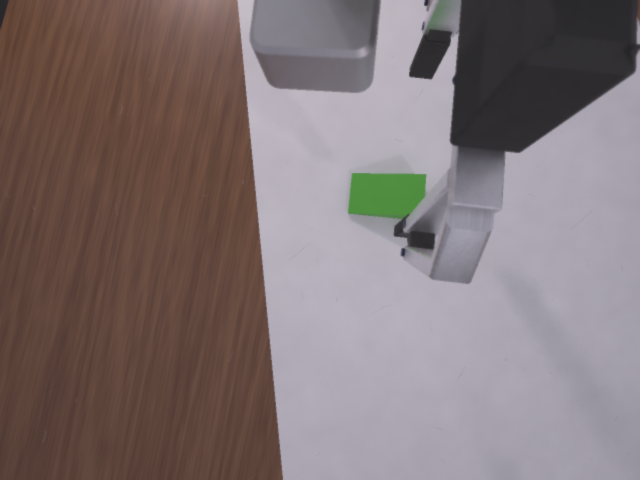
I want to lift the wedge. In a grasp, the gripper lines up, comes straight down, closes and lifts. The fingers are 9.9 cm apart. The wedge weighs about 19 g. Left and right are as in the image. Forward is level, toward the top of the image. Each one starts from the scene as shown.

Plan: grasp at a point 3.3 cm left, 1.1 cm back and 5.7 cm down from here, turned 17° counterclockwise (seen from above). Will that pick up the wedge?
No

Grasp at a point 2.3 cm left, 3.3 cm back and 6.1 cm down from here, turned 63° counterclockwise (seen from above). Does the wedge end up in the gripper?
No.

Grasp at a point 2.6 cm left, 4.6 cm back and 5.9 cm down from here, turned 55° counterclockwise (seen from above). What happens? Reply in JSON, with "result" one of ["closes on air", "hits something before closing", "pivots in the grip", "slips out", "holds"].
{"result": "closes on air"}

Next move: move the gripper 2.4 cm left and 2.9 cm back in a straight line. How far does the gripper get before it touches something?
All the way

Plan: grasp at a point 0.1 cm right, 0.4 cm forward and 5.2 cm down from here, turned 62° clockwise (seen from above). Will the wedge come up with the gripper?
No

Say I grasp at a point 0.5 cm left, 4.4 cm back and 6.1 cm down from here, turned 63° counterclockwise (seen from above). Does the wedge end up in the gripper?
No

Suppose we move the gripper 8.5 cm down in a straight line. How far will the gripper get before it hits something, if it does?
About 6.9 cm

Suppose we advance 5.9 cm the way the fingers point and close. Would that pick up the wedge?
Yes.

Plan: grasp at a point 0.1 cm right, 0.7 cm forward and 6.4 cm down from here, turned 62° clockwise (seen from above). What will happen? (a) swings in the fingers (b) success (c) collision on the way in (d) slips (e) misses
d

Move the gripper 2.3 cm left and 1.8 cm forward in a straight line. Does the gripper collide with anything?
No

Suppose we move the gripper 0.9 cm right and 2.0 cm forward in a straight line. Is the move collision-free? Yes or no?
Yes
